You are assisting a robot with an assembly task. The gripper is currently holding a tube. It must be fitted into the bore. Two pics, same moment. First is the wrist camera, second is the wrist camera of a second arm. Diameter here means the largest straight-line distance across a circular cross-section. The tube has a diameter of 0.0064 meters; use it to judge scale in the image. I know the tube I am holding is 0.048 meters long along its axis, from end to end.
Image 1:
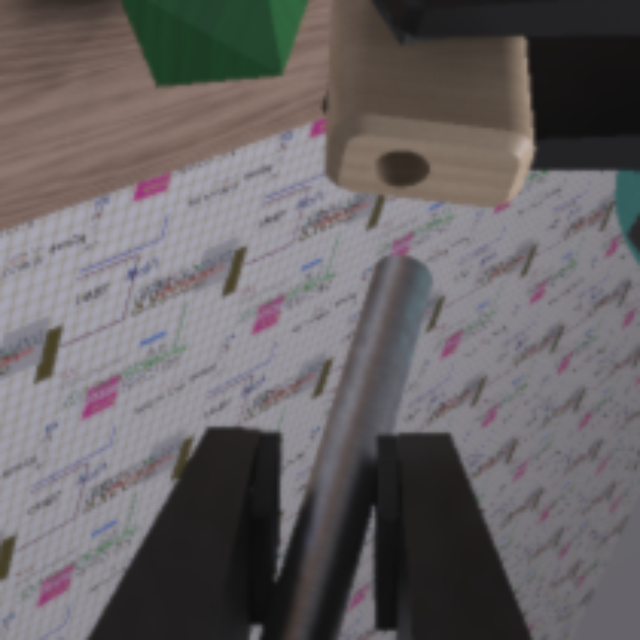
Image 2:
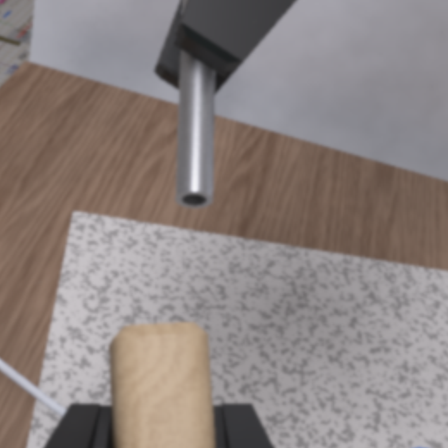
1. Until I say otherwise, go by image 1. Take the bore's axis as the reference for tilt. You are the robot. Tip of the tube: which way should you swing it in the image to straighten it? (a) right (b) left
b
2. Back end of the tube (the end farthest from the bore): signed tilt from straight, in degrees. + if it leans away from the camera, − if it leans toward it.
-9°
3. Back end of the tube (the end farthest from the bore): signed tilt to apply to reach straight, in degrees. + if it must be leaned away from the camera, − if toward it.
9°
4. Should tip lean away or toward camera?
toward
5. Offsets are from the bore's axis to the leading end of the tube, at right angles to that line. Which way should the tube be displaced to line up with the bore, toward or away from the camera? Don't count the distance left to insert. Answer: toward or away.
away
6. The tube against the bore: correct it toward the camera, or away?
away
